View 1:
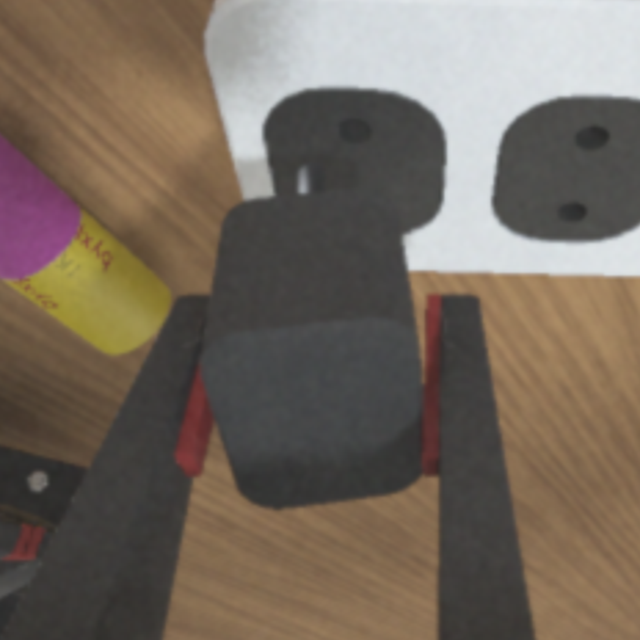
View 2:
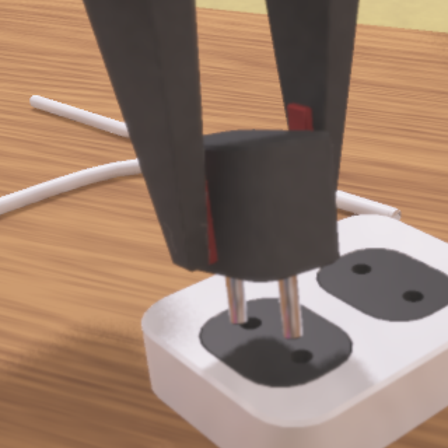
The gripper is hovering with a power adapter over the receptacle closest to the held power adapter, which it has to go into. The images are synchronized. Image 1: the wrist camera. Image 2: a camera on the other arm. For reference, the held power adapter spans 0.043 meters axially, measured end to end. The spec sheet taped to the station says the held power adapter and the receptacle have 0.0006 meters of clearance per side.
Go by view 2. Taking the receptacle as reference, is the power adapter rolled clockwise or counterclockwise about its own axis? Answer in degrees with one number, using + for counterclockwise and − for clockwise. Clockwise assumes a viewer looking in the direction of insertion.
2

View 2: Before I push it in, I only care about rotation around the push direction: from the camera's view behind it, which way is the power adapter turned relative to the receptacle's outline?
Counterclockwise

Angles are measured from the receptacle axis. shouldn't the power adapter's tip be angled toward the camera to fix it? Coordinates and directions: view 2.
no

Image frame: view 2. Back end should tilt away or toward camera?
toward

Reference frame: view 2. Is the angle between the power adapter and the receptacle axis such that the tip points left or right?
right

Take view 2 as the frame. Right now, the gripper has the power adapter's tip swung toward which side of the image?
Right

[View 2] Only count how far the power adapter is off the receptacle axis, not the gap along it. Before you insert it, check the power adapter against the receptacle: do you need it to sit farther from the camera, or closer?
Farther

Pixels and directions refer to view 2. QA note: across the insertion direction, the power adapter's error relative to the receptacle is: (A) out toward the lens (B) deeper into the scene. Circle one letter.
A
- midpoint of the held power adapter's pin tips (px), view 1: (320, 219)
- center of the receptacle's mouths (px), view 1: (357, 171)
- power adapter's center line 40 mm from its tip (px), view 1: (323, 408)
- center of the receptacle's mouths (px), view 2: (275, 339)
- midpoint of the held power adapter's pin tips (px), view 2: (265, 329)
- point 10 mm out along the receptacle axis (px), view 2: (273, 304)
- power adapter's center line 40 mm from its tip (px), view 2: (246, 151)
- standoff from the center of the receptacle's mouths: 8 mm
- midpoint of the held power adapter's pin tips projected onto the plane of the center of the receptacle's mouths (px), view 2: (266, 356)
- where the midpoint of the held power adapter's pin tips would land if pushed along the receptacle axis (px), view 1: (325, 185)

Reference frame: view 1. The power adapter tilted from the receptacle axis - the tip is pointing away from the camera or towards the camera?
away

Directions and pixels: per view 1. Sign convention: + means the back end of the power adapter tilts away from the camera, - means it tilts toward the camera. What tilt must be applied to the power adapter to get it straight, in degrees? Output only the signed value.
+15
